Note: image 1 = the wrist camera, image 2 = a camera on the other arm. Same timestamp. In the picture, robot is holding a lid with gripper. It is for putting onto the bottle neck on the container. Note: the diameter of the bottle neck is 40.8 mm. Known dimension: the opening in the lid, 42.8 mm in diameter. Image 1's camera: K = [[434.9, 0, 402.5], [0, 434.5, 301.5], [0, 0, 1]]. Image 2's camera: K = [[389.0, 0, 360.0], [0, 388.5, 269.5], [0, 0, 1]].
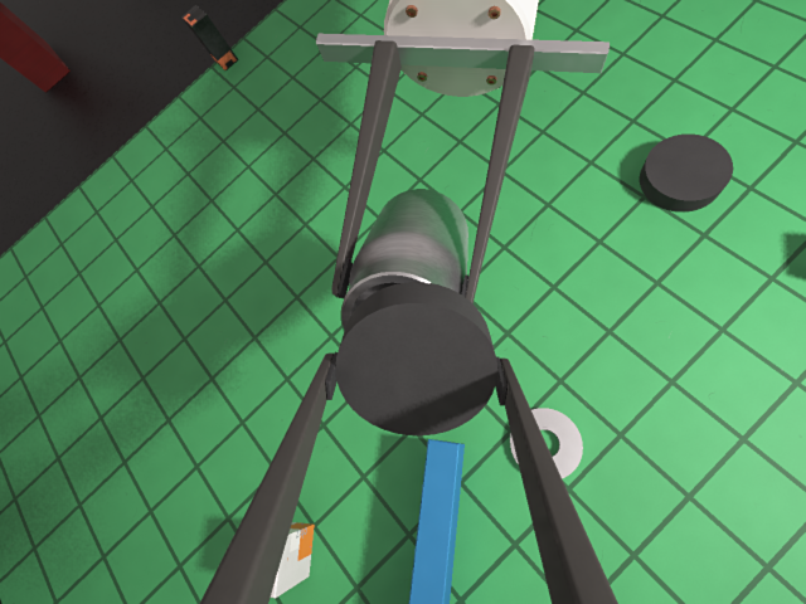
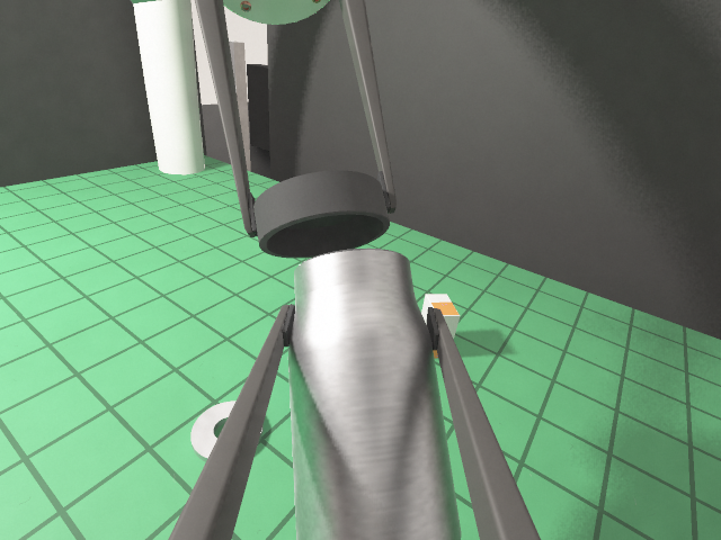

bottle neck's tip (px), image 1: x=397, y=325
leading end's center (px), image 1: x=416, y=348
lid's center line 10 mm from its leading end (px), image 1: x=416, y=366
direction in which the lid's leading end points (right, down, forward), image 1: [0.04, -0.45, 0.89]
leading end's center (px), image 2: x=326, y=238
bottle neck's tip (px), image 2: x=351, y=268
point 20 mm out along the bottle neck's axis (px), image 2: x=346, y=216
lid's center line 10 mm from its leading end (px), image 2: x=321, y=212
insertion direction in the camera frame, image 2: [0.10, 0.95, -0.29]
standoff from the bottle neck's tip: 12.3 mm
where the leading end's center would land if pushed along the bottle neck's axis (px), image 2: x=328, y=270
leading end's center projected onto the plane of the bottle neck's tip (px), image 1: x=420, y=327
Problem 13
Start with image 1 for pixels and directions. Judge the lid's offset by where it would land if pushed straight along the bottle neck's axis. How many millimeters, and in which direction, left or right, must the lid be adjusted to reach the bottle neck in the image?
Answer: 8.1 mm, left
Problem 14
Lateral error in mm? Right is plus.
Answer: 8.1 mm
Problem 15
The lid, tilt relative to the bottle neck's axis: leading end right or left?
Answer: left
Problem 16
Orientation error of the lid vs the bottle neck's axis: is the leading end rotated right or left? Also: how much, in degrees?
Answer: left, 5°
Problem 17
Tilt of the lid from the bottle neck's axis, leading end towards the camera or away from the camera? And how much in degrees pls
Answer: away, 5°
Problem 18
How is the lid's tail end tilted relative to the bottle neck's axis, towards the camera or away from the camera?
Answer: towards
